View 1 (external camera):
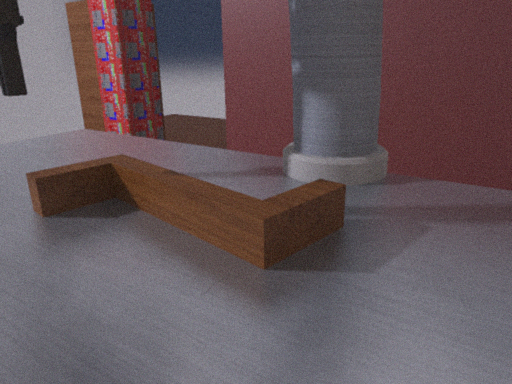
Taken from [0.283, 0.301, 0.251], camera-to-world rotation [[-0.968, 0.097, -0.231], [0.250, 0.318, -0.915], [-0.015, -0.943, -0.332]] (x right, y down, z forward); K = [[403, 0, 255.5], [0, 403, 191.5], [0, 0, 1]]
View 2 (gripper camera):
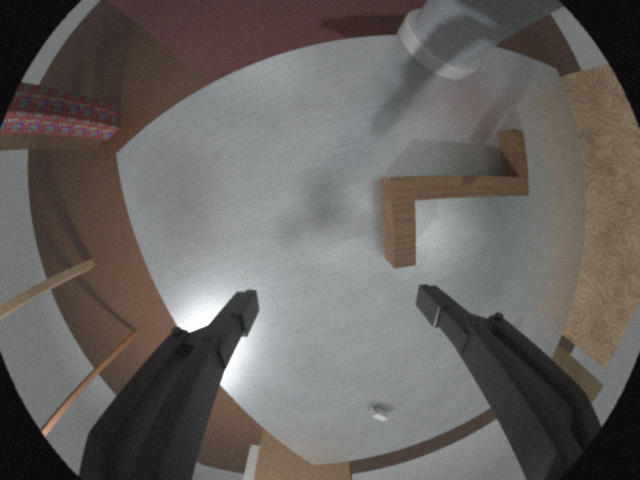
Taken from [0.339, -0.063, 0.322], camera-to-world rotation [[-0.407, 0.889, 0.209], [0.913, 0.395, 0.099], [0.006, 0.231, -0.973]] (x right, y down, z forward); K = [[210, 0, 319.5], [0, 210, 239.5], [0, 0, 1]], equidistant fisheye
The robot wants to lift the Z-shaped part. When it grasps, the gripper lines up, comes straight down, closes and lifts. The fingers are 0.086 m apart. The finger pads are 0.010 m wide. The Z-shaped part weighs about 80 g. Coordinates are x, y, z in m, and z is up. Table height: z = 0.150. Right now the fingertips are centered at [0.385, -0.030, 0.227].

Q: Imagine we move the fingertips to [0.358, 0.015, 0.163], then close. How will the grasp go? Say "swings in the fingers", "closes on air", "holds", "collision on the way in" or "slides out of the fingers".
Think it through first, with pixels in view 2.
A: Open fingertips: [344, 254] and [438, 251]
Their height above the table: 0.013 m
Way in: clear.
The fingers overlap it by 0.014 m from their tips.
Width at the pads: 0.018 m
Once gripped, the pads press on it head-on.
Weight: about 80 g
Center of mass: [469, 186], 0.092 m horizontally from the middle of where it's gripped
The pads can hold that.
Answer: holds

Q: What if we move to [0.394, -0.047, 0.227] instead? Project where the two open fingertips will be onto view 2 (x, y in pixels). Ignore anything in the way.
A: [226, 301] and [384, 300]

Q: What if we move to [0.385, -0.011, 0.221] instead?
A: [293, 308] and [435, 299]
